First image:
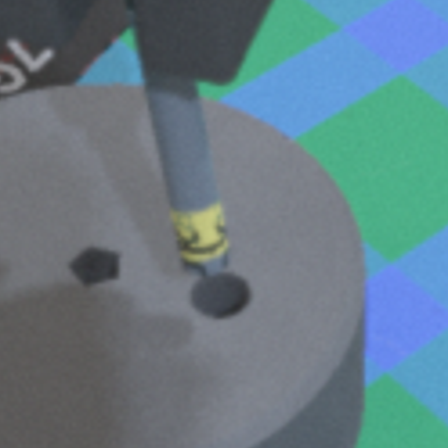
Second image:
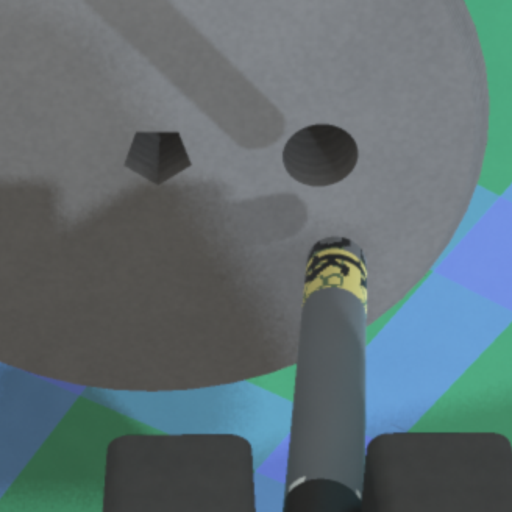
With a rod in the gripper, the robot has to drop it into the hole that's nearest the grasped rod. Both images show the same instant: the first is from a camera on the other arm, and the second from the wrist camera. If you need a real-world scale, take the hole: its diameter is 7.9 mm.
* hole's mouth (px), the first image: [220, 294]
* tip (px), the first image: [206, 264]
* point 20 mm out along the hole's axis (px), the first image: [207, 182]
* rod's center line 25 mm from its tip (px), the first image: [169, 79]
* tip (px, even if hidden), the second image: [336, 260]
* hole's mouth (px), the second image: [320, 155]
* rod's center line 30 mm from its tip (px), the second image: [325, 472]
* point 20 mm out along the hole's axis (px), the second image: [342, 287]
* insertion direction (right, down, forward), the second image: [-0.01, -0.45, 0.89]
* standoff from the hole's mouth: 10.9 mm
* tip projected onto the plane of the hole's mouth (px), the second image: [325, 191]
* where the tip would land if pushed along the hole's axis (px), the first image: [213, 322]
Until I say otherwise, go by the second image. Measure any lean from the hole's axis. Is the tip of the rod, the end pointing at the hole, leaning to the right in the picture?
Yes
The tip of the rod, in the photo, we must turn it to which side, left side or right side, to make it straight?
left
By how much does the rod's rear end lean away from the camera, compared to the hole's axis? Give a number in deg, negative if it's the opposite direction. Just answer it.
-11
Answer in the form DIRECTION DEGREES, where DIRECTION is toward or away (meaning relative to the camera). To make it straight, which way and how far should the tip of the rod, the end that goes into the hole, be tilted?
toward 11
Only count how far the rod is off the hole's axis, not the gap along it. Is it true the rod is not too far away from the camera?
No
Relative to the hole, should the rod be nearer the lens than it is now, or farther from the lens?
Nearer
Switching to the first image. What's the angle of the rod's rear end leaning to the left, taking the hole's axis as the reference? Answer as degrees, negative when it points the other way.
+4
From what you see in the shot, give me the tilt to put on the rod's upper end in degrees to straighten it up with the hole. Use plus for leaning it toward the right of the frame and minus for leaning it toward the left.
4°
